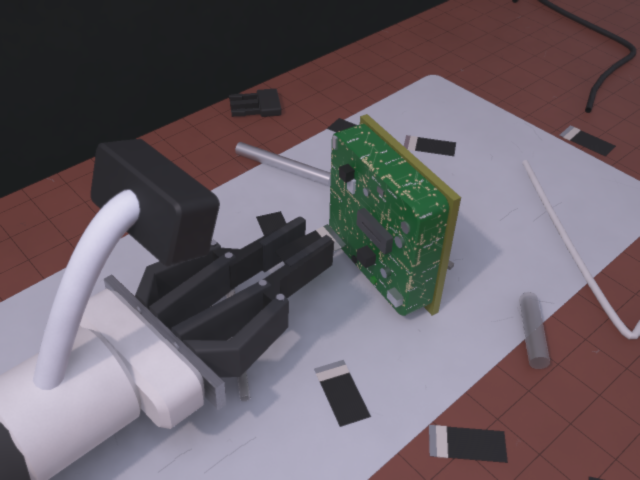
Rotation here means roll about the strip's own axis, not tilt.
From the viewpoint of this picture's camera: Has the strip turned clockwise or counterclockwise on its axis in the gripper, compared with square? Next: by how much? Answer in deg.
11.7° clockwise

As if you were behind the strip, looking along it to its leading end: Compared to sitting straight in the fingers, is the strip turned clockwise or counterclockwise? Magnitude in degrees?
11.7° clockwise

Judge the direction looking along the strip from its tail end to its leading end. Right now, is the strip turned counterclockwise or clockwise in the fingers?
Clockwise
